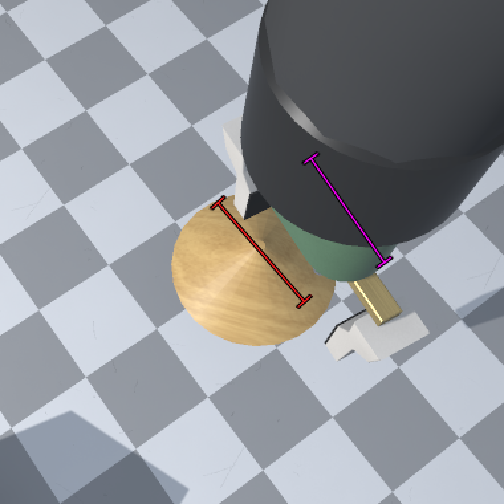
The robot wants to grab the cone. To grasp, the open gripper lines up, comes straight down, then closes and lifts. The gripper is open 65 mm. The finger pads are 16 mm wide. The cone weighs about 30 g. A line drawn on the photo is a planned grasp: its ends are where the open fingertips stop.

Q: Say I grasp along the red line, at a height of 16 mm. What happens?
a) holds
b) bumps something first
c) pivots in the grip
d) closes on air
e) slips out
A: e
